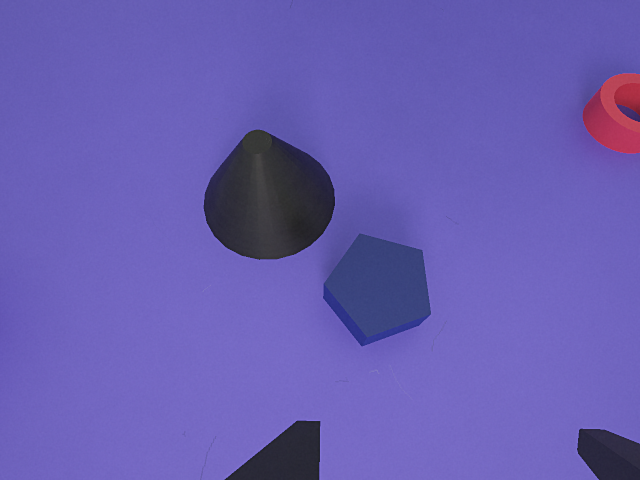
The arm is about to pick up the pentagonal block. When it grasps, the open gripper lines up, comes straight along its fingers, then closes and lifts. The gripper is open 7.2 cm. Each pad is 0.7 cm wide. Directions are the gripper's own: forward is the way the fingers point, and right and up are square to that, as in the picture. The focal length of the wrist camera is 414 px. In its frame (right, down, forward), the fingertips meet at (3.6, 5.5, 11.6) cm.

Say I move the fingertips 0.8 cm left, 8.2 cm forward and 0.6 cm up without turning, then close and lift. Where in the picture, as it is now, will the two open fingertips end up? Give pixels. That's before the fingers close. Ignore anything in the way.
(305, 321) and (457, 326)

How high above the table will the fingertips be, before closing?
2.3 cm

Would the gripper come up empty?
Yes.

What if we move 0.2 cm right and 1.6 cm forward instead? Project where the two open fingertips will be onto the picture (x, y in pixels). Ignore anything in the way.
(325, 403) and (552, 409)

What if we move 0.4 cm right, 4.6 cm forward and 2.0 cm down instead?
(328, 412) and (510, 417)

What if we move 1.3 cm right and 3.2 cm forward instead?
(356, 382) and (559, 387)
